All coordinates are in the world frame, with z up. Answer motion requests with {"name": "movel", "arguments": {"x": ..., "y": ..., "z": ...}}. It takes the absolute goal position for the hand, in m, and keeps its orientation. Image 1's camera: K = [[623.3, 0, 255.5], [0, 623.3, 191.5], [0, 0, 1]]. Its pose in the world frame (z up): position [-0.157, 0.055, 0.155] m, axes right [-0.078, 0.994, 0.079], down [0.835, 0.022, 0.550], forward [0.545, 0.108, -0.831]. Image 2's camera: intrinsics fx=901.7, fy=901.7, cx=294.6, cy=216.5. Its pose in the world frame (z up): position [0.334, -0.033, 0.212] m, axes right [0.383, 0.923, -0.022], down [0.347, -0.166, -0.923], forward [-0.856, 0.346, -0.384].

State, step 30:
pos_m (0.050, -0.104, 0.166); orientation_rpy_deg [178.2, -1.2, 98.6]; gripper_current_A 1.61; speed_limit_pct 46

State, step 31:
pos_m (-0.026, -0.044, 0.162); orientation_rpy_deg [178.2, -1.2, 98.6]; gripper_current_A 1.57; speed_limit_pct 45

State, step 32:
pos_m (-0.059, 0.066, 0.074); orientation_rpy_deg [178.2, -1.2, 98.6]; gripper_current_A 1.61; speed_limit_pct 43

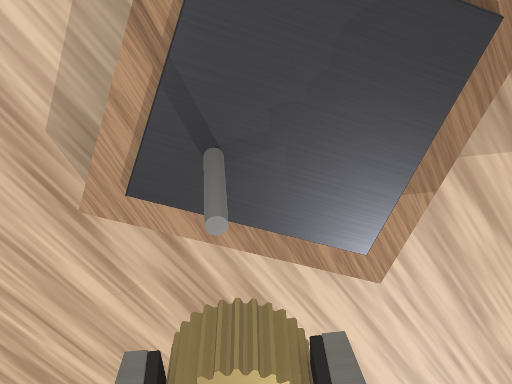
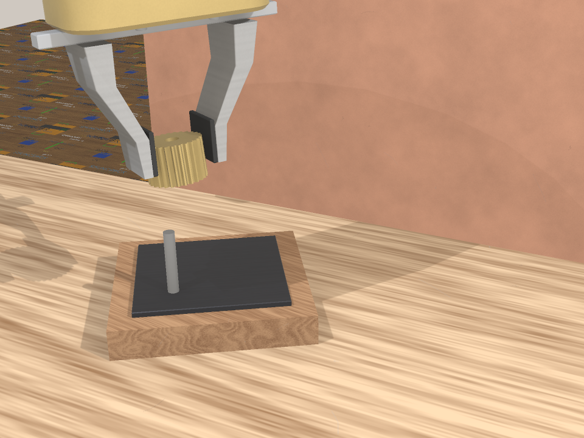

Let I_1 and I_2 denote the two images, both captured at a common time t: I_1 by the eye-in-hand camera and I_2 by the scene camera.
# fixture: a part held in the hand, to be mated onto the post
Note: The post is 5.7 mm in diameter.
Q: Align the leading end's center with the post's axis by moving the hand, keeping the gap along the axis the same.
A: {"name": "movel", "arguments": {"x": -0.069, "y": 0.061, "z": 0.074}}
